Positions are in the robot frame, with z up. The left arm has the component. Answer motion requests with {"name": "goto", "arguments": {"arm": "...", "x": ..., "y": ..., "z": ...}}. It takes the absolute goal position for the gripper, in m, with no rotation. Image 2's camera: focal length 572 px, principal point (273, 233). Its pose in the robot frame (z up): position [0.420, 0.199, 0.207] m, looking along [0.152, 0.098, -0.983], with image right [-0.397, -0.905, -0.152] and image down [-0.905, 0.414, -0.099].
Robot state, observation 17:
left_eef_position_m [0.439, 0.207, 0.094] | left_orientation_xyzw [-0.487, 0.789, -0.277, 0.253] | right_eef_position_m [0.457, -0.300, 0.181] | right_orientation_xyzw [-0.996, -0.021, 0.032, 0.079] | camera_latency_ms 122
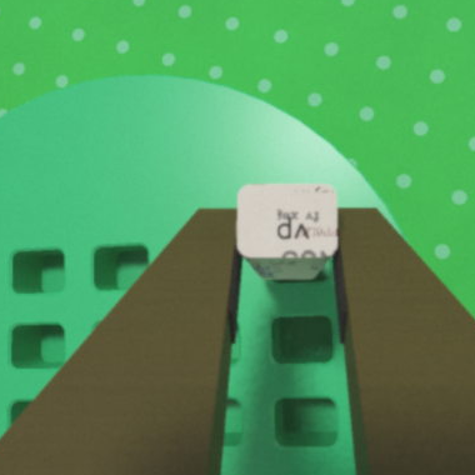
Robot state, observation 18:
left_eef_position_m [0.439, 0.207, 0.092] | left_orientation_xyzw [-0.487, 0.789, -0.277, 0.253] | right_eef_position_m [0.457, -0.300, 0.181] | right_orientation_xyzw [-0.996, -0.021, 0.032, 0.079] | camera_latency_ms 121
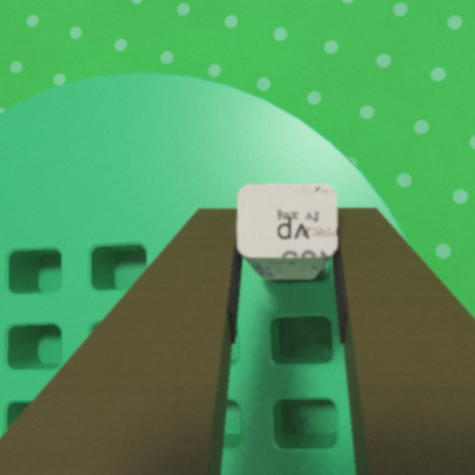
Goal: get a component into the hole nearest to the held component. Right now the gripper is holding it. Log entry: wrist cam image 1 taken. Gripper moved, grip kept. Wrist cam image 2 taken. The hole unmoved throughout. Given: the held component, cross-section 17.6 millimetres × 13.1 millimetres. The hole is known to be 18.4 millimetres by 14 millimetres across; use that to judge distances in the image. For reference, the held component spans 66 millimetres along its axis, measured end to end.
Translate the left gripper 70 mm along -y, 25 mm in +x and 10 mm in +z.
{"name": "goto", "arguments": {"arm": "left", "x": 0.464, "y": 0.137, "z": 0.102}}
